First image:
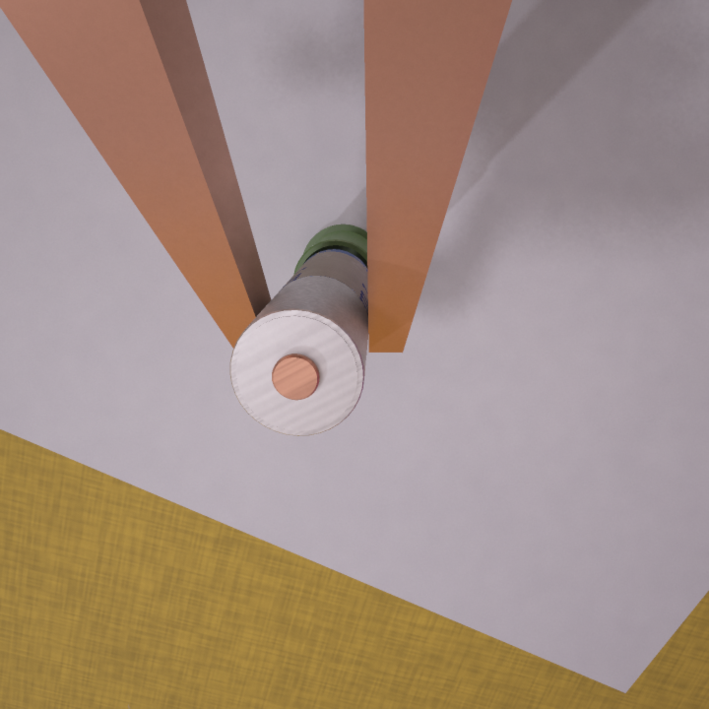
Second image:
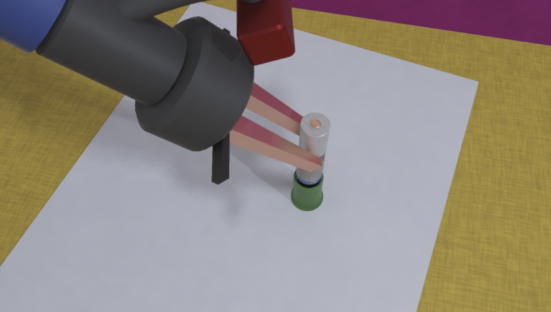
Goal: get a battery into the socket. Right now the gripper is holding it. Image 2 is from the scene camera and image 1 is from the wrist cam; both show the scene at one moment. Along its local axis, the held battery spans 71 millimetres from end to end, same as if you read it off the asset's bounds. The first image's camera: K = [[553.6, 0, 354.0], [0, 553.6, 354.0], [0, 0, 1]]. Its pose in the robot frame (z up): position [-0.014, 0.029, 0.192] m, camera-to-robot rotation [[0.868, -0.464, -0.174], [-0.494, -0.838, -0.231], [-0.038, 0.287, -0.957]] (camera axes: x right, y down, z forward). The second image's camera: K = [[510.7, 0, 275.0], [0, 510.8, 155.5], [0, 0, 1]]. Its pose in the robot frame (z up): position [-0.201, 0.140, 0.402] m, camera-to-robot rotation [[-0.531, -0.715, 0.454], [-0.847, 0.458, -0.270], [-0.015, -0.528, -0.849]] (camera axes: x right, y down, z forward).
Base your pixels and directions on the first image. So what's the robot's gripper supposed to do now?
It's lined up and straight, so slide it straight in.
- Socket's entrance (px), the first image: (336, 283)
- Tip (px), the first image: (334, 287)
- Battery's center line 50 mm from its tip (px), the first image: (312, 339)
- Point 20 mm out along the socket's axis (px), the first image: (330, 297)
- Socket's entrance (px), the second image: (308, 176)
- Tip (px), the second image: (309, 173)
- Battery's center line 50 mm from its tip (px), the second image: (313, 139)
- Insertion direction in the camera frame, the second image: [0.02, 0.53, 0.85]
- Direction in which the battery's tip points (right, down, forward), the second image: [-0.01, 0.52, 0.85]
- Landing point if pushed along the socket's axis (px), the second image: (308, 176)
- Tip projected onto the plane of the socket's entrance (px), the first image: (335, 284)
